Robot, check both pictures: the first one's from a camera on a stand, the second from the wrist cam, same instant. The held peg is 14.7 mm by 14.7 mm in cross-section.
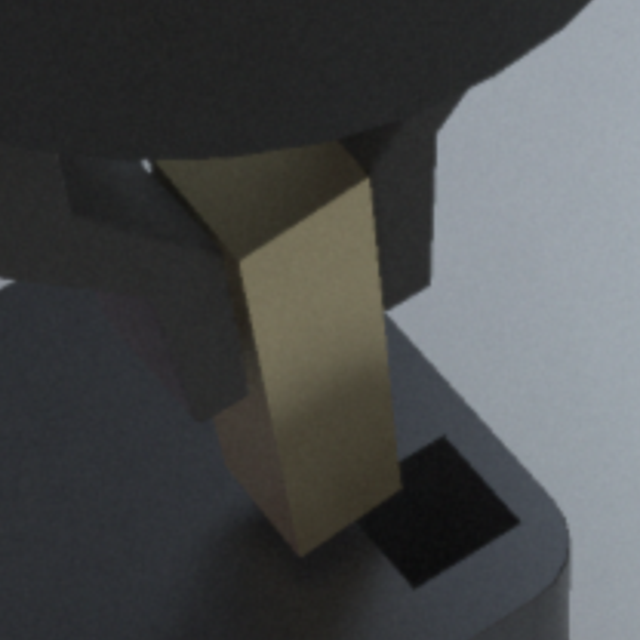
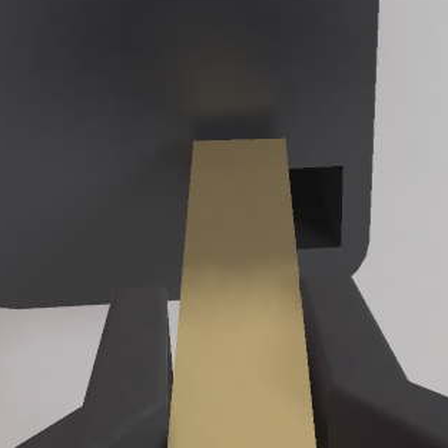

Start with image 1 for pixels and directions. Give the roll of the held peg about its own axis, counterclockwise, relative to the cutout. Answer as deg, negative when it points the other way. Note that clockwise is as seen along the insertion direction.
0.9
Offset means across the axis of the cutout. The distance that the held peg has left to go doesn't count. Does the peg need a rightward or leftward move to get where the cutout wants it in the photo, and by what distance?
Rightward, 13.2 mm
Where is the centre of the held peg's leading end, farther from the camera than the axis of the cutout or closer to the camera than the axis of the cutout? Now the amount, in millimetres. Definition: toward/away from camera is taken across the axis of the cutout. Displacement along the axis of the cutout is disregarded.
2.9 mm farther
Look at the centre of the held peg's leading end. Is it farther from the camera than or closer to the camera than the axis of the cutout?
Farther
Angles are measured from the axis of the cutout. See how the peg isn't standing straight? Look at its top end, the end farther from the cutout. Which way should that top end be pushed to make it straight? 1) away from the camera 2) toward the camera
1
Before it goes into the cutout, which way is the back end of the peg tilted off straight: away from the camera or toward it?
The back end is tilted 8.4° toward the camera.
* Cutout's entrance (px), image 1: (429, 511)
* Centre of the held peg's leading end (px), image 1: (313, 477)
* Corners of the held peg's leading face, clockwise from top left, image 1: (225, 466), (326, 398), (401, 488), (300, 557)
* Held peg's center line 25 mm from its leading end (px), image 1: (293, 366)
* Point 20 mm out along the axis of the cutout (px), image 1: (421, 405)
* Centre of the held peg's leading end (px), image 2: (240, 178)
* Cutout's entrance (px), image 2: (296, 209)
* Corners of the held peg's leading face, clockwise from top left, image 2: (193, 140), (285, 138), (285, 213), (198, 215)
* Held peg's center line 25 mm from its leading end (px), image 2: (241, 277)
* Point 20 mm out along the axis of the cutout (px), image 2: (315, 272)
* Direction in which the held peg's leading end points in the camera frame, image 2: [0.03, -0.48, 0.88]
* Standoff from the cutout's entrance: 4.8 mm
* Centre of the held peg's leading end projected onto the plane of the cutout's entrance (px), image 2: (238, 165)
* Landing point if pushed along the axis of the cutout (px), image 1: (317, 501)
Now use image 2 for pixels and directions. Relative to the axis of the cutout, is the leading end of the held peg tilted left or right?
Right
